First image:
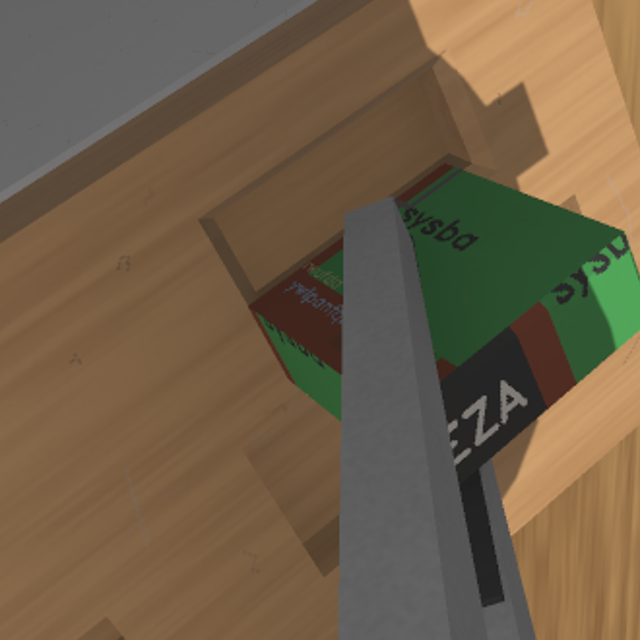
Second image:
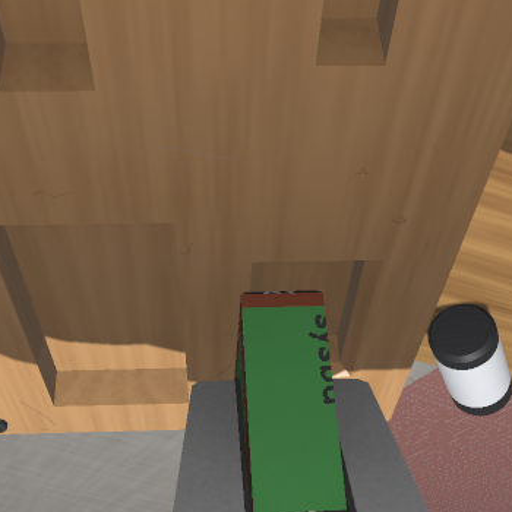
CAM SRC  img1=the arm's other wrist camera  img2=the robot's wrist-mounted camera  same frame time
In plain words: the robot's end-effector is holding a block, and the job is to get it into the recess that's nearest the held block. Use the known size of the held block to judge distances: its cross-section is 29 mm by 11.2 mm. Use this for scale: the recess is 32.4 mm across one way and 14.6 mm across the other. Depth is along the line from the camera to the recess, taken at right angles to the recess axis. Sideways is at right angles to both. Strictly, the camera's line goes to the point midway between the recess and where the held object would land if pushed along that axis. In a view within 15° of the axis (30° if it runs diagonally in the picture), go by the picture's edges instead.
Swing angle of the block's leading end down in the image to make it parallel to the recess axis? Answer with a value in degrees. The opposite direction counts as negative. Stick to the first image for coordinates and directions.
-2
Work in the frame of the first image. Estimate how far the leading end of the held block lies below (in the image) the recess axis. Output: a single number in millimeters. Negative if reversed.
7
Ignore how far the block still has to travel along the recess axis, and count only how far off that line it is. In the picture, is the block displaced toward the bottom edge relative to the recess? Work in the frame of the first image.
Yes
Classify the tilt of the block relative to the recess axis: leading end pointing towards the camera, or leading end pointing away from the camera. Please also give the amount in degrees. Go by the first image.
0°
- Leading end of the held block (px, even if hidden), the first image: [364, 267]
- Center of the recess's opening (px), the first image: [359, 193]
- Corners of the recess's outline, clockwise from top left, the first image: [220, 222], [441, 70], [481, 167], [275, 318]
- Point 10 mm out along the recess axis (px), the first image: [403, 218]
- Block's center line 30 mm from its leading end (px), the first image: [528, 360]
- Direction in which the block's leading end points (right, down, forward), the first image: [-0.53, -0.23, 0.82]
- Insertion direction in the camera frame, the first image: [-0.51, -0.27, 0.82]
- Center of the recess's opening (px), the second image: [307, 326]
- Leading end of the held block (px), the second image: [273, 336]
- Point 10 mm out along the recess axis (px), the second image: [311, 382]
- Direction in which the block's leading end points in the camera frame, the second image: [-0.06, -0.87, 0.48]
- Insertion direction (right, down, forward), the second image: [-0.04, -0.86, 0.52]
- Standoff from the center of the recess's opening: 5 mm
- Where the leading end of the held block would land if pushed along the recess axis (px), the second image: [272, 310]
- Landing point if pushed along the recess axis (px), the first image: [344, 254]
